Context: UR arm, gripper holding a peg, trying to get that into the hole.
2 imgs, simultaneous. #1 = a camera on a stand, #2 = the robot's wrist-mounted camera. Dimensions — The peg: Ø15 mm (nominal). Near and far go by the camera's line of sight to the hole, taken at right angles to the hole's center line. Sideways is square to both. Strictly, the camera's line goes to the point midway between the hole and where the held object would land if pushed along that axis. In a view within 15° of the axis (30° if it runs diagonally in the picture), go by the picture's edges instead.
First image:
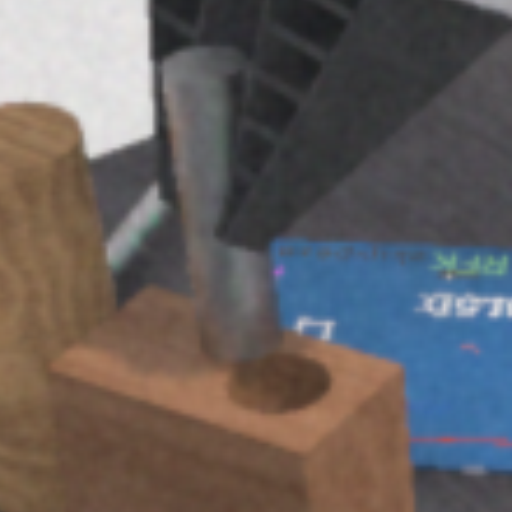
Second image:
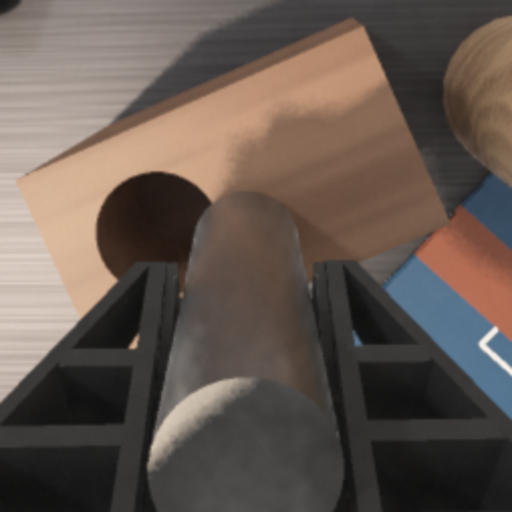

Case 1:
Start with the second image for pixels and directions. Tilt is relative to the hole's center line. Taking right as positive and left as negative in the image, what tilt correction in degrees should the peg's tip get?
6°
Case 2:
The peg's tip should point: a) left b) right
b
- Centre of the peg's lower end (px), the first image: (242, 341)
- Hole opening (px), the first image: (279, 383)
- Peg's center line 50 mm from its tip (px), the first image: (207, 85)
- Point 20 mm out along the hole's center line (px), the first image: (269, 288)
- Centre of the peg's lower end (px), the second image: (246, 242)
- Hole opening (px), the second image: (158, 234)
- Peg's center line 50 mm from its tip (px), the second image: (246, 440)
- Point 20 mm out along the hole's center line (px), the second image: (124, 282)
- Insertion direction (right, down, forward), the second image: [0.06, -0.07, 1.00]
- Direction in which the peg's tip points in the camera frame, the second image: [-0.03, -0.09, 1.00]
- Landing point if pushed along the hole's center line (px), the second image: (247, 238)
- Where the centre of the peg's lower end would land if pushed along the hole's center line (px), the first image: (242, 350)
